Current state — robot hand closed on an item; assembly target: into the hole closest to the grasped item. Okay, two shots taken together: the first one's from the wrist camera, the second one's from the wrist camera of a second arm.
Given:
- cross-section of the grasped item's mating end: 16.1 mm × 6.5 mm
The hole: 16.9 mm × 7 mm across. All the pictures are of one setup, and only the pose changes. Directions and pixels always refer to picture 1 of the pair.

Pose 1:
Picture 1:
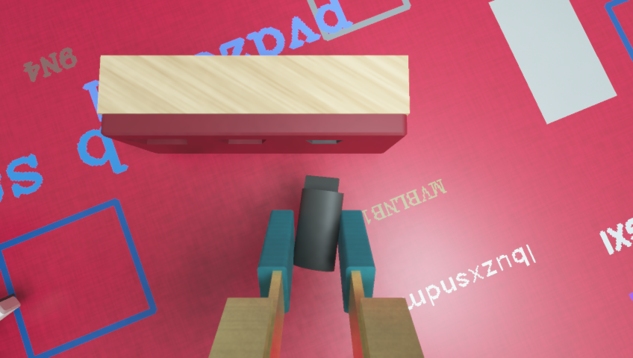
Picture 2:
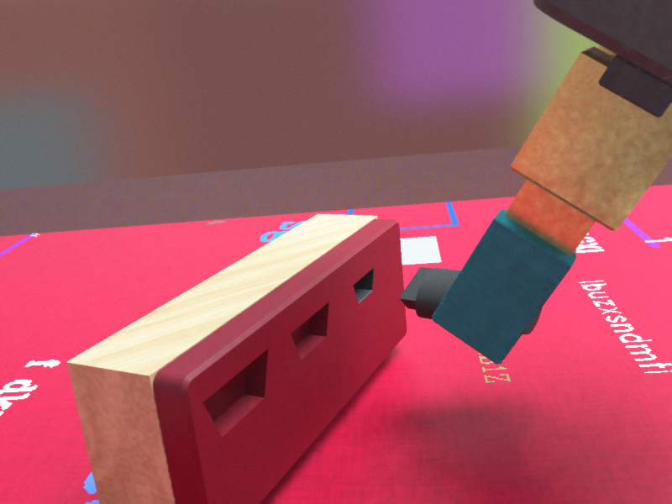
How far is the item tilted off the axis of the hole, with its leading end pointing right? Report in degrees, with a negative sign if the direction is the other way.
7.5
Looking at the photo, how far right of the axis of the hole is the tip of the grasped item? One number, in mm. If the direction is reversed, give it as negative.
0
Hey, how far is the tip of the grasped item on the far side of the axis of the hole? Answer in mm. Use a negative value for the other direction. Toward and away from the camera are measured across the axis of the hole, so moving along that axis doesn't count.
0
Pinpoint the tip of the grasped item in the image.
(324, 177)
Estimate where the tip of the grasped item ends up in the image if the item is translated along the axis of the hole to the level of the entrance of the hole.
(324, 141)

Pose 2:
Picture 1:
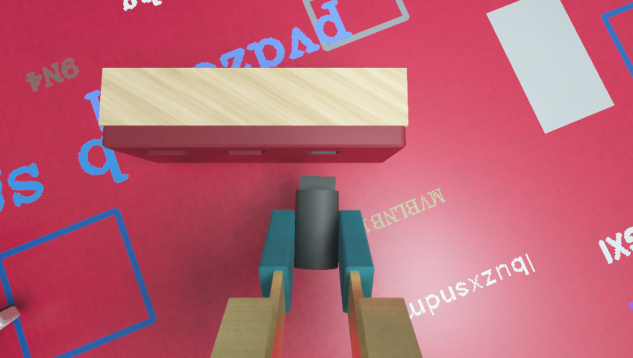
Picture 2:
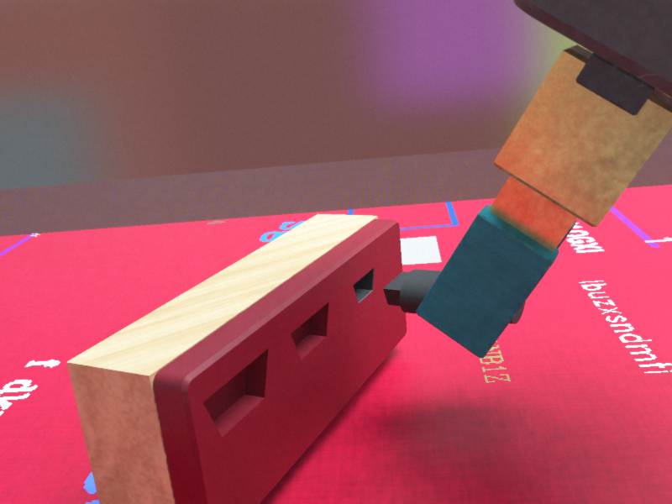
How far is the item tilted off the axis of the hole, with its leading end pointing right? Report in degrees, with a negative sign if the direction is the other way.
1.2
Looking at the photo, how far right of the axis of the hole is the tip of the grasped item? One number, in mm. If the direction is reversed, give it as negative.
-3
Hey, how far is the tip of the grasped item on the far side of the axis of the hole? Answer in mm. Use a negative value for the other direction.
-1
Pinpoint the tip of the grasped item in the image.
(317, 176)
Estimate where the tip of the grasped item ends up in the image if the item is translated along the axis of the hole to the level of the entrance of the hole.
(317, 152)

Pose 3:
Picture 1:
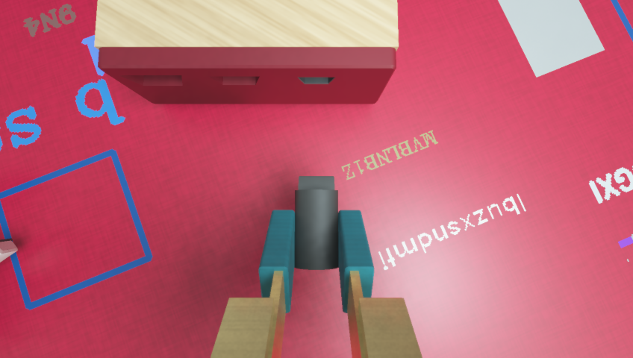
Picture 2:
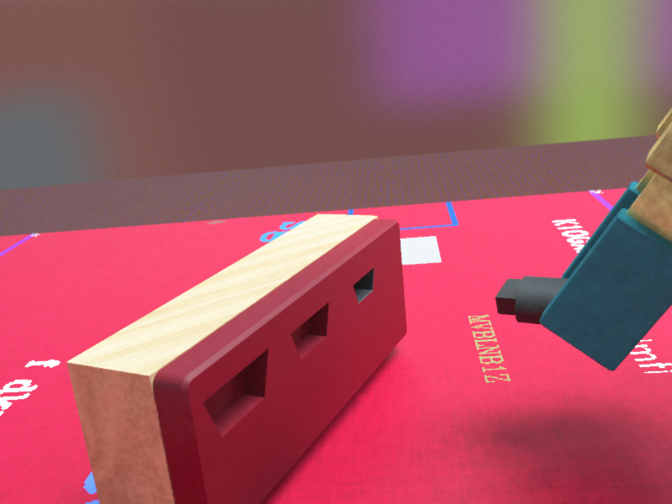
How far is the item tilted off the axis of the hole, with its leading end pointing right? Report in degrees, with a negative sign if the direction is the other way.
0.0
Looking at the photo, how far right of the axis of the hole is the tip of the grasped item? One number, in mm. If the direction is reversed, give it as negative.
0
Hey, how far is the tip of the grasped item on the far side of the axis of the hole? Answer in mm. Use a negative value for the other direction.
0
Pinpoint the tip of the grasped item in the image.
(316, 176)
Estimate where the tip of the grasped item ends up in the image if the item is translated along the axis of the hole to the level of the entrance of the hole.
(316, 80)
